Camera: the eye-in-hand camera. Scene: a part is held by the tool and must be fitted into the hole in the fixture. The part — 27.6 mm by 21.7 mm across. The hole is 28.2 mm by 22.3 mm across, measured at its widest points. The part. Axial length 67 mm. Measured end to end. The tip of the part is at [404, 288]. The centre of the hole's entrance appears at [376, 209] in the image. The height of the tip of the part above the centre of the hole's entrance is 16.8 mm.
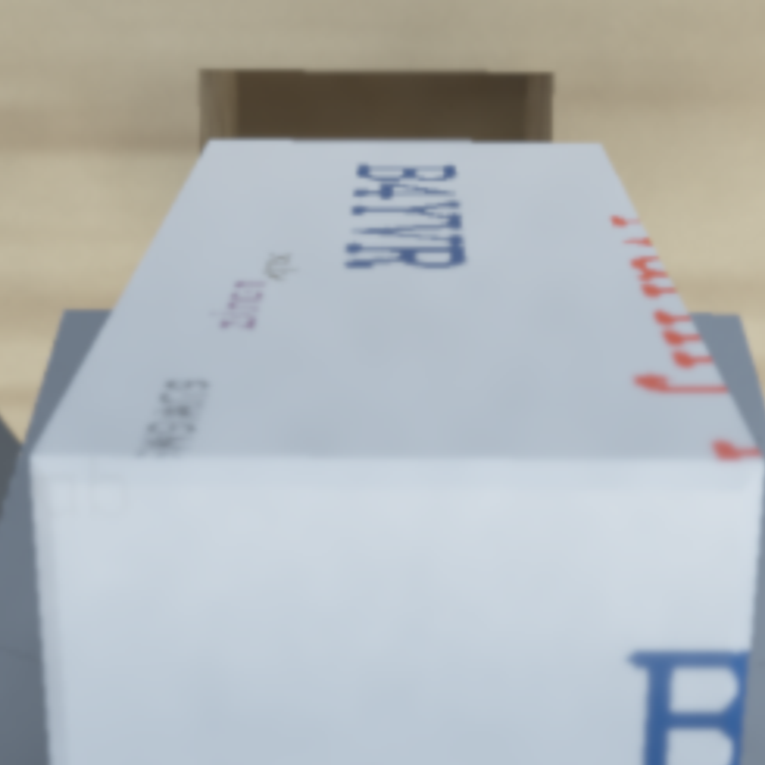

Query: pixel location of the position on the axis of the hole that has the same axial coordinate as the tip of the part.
[372, 256]

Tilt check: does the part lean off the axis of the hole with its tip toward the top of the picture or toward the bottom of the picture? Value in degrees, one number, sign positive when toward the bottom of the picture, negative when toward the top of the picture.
-1

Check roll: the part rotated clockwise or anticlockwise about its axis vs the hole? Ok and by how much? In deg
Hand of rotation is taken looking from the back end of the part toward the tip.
0°

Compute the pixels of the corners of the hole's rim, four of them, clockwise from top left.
[197, 68], [554, 71], [545, 342], [206, 340]

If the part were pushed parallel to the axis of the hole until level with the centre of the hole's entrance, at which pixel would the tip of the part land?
[404, 237]

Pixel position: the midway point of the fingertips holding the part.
[402, 379]

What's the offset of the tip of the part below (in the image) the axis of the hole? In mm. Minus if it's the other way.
+2.4

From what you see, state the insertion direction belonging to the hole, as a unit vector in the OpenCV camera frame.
[0.00, -0.34, 0.94]

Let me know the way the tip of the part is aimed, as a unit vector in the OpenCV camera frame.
[0.00, -0.35, 0.94]

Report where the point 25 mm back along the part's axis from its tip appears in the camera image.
[402, 393]

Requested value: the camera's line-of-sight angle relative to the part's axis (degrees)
15

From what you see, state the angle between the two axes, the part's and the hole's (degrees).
1
